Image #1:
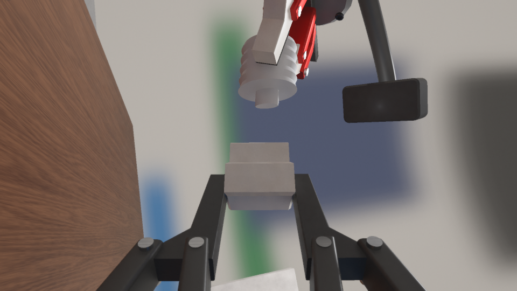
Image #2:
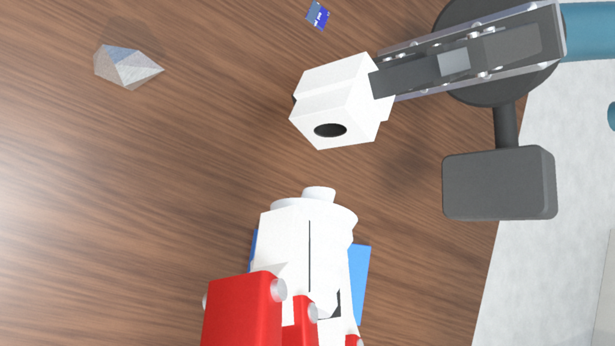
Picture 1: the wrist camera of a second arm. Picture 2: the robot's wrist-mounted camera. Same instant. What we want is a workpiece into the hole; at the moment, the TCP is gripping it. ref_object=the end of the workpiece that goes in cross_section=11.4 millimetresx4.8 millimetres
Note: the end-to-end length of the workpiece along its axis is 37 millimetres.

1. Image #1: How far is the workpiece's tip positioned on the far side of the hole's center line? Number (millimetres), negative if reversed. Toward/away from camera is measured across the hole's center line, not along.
-2.0
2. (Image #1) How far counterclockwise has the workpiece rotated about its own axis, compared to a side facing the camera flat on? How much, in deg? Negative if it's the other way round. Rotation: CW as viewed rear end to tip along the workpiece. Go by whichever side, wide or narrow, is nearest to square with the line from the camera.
-12.2
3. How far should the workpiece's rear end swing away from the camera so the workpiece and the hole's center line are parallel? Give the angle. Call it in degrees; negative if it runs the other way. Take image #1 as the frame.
+3.0
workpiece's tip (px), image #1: [266, 106]
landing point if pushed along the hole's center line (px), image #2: [341, 132]
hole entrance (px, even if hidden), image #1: [259, 151]
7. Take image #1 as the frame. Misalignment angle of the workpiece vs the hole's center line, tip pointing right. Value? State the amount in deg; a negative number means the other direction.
-2.8
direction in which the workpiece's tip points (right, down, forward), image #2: [0.26, -0.84, 0.48]
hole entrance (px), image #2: [329, 130]
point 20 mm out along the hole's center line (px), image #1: [259, 114]
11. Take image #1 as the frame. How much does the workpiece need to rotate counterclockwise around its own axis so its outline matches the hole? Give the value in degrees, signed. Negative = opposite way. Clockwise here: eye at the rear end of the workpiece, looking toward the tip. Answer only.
+12.0
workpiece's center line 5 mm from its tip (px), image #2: [315, 204]
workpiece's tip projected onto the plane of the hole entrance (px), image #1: [267, 149]
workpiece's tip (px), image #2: [319, 190]
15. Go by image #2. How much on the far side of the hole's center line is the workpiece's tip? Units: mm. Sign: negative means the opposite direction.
-1.3
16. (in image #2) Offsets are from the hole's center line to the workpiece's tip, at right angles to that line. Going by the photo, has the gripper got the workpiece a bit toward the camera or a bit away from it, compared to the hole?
A bit toward the camera, 1.3 mm.
